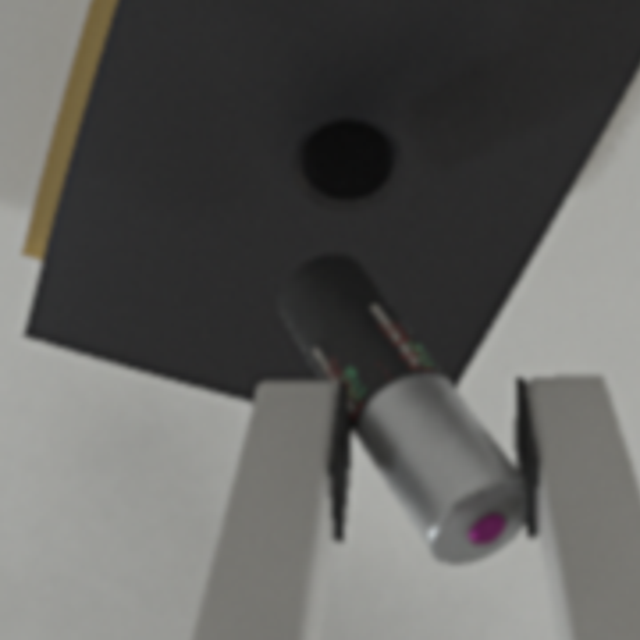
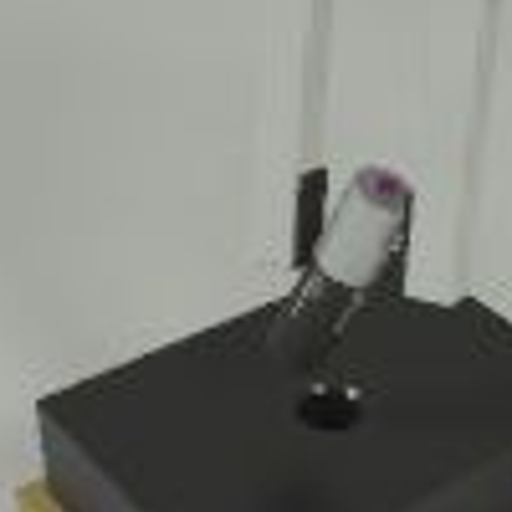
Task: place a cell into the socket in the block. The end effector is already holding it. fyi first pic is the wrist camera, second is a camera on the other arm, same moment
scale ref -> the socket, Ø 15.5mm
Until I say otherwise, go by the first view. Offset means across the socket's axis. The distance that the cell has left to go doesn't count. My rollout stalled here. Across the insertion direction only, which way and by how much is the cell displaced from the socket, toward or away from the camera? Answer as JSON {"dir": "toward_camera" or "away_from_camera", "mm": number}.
{"dir": "away_from_camera", "mm": 9.4}
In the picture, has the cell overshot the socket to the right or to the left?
It has overshot to the left.
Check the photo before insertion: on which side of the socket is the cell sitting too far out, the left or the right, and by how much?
The left, 4.5 mm
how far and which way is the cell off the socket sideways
4.5 mm left
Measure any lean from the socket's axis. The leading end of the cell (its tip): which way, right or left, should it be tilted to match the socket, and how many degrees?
Right, 21.7°
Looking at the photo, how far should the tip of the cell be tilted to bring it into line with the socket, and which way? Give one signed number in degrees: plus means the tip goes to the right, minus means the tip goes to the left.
21.7°
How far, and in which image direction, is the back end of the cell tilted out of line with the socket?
21.7° to the right
